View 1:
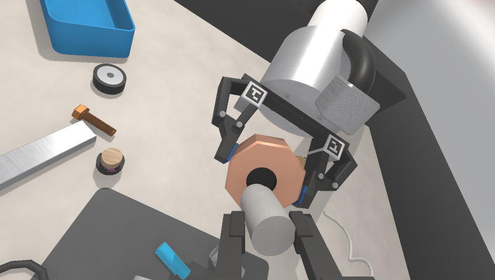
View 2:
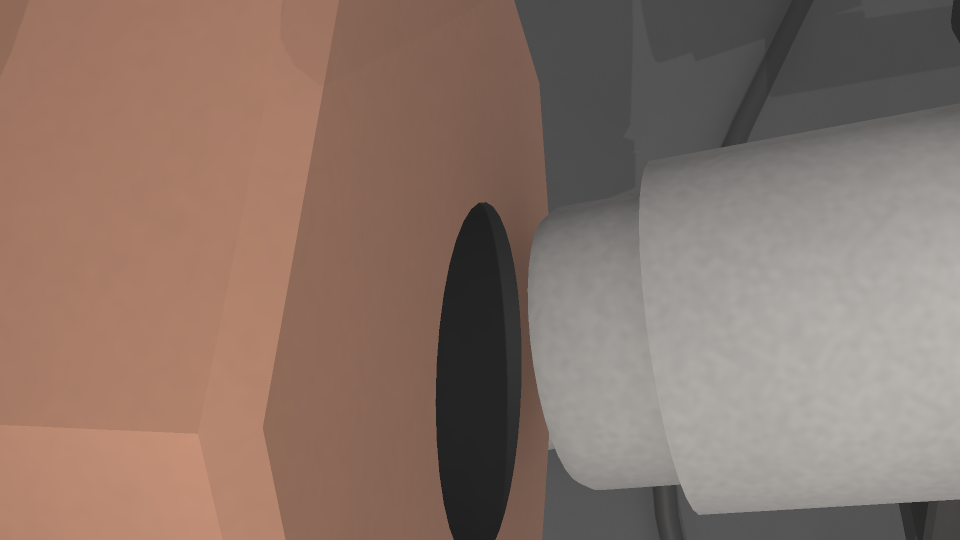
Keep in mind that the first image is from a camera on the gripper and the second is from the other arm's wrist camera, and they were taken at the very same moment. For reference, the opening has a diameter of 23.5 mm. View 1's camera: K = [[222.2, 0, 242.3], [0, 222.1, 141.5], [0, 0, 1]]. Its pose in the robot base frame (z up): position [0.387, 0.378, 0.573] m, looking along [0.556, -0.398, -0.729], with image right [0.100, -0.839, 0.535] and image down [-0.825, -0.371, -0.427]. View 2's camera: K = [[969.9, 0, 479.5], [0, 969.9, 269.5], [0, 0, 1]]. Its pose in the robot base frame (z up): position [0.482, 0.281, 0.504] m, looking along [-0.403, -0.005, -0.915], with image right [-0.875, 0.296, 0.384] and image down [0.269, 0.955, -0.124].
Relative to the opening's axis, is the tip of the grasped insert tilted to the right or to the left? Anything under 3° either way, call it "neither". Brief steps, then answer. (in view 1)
Tip at (254, 196)
30 mm back along its center line: (265, 219)
If it were straight, that would be at (257, 219)
The difference has a component of 8.5 px to the right
At about 1.59 px/mm, that's 8.5 / 1.59 = 5.3 mm
Its tail end leans asin(5.3 / 30) = 10° that way, so its tip points to the left
So: Left
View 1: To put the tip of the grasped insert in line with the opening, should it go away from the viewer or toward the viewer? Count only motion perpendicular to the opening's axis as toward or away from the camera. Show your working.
View 1: tip at (254, 196), opening at (261, 181)
View 2: tip at (571, 347), opening at (486, 379)
Let g be the gap along the axis, d the offset away from view 1's camera, and s the offset to the right in view 1
s ≈ -6.6 mm
In view 1 it looks 10.0 mm out along the axis: 0.43 g + 0.9 d + 0.04 s = 10.0
In view 2 it looks 6.5 mm out along the axis: 0.97 g + 0.16 d - 0.17 s = 6.5
Solving: g = 4.0 mm, d = 9.5 mm
So: Toward
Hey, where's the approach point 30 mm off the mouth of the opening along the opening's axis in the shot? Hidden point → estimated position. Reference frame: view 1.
(265, 202)
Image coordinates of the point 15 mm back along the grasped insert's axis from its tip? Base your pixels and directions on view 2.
(772, 322)
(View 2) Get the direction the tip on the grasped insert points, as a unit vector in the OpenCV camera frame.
[-0.93, 0.15, 0.34]
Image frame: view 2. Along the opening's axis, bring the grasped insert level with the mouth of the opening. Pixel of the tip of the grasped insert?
(520, 346)
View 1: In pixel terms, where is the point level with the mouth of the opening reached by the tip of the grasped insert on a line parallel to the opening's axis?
(254, 193)
